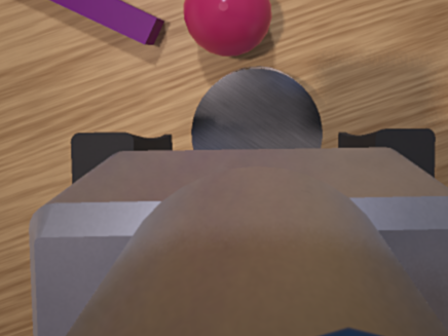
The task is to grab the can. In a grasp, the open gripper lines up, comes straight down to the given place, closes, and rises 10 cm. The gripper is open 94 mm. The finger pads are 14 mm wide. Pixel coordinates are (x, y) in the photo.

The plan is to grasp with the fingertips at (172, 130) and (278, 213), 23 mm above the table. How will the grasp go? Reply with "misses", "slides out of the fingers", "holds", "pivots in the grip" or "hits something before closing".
slides out of the fingers
